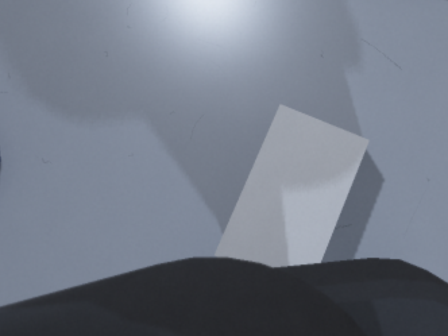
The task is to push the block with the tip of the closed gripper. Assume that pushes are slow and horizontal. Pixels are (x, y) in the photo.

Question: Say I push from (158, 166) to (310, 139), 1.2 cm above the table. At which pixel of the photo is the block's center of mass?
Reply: (295, 197)

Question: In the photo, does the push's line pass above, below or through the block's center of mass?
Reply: Above it

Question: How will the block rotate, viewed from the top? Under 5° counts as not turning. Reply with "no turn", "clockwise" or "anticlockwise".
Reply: clockwise
